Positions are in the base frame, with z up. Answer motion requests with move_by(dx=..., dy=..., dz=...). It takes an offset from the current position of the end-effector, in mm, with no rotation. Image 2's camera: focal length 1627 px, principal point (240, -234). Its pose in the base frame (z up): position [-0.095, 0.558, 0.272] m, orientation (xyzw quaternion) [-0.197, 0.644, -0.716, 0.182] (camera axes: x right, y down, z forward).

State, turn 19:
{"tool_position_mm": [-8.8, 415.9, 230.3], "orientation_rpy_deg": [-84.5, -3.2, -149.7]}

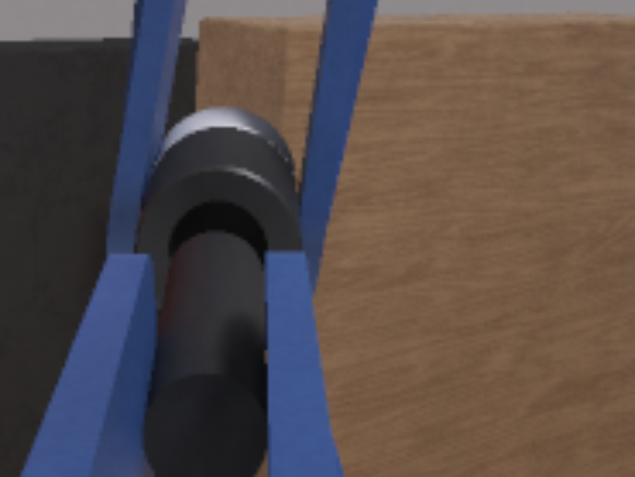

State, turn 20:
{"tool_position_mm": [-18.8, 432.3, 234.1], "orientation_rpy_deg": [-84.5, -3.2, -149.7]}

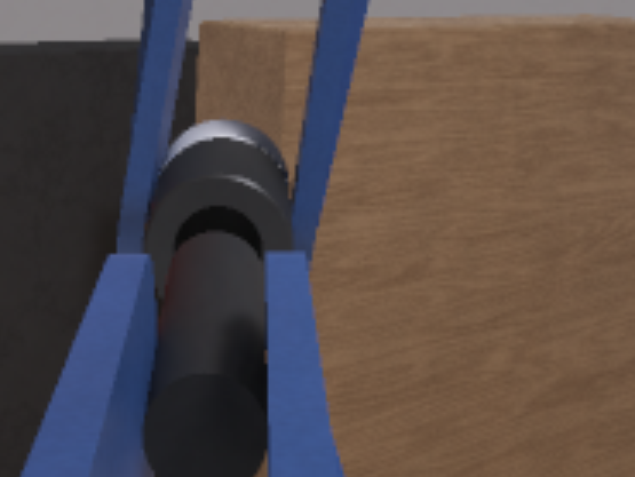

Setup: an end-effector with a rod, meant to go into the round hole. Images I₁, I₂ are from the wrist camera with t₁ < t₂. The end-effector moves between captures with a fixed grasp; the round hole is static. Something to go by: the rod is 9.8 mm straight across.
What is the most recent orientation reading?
[-84.5, -3.2, -149.7]
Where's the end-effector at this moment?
[-18.8, 432.3, 234.1]
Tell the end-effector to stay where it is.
move_by(dx=0.0, dy=0.0, dz=0.0)
